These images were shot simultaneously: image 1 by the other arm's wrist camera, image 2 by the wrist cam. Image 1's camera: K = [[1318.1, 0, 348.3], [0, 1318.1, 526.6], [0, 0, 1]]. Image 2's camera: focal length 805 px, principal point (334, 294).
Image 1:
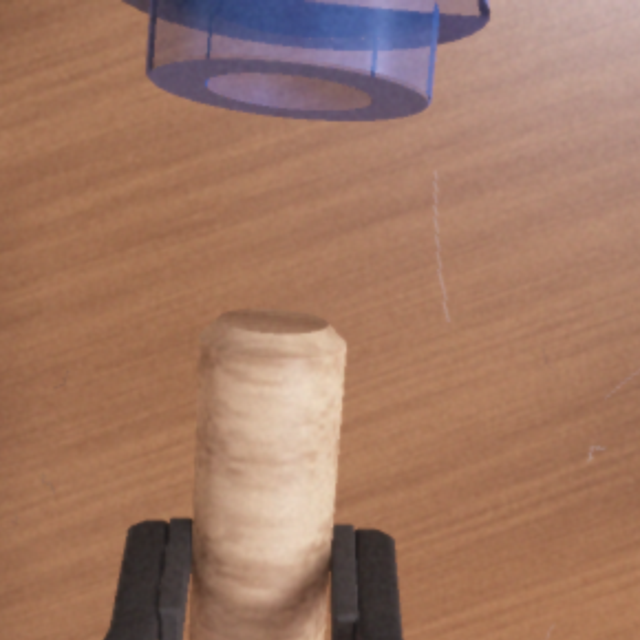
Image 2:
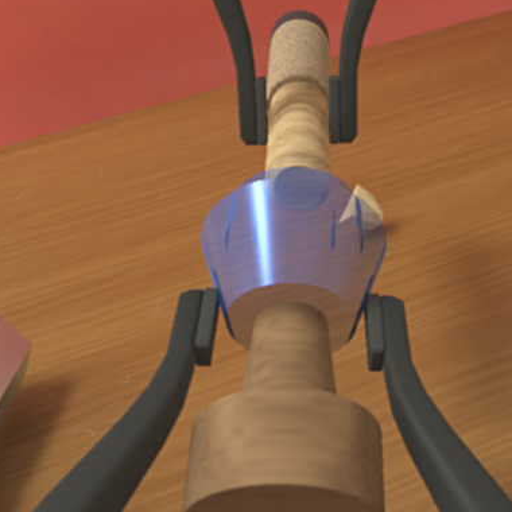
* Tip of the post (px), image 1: (273, 320)
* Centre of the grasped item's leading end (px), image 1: (289, 93)
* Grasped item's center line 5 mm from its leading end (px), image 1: (293, 37)
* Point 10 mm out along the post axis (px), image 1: (279, 223)
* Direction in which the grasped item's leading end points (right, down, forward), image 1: [-0.09, 0.99, 0.12]
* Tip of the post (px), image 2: (298, 187)
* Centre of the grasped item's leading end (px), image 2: (295, 214)
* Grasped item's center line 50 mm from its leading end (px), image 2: (287, 440)
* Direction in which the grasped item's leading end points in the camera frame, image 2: [0.00, -0.78, 0.62]
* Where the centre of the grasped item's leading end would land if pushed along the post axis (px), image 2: (296, 160)
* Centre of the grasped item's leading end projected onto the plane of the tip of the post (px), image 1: (275, 336)

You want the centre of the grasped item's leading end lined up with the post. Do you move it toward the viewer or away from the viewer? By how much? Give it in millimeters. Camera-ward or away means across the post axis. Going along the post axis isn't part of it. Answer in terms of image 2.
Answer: Away, 7 mm

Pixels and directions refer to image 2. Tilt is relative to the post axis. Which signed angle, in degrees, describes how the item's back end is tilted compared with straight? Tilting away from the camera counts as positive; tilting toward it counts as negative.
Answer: +15°

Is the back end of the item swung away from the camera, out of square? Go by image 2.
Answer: Yes

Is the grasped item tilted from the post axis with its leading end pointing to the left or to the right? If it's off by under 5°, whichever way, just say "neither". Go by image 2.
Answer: neither

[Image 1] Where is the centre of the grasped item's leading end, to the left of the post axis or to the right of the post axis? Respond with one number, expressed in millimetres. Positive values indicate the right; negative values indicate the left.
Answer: 0
